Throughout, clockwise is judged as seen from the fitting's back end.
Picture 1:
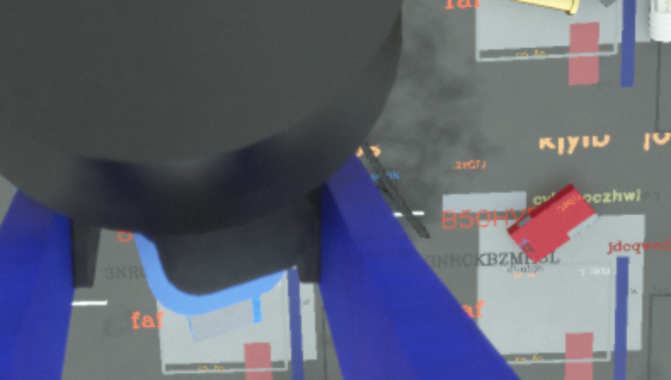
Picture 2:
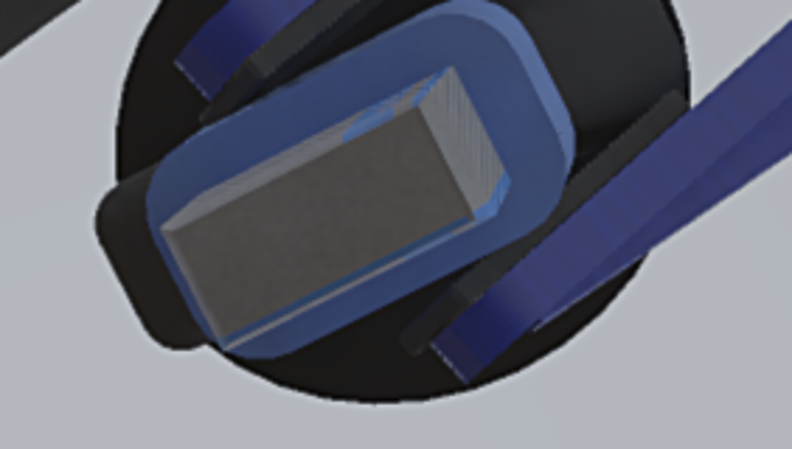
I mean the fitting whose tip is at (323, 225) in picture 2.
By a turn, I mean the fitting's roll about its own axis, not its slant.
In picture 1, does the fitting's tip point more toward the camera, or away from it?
Away
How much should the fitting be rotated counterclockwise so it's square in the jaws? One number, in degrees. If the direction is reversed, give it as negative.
-16
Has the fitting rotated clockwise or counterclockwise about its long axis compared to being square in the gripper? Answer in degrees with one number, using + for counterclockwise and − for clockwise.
16
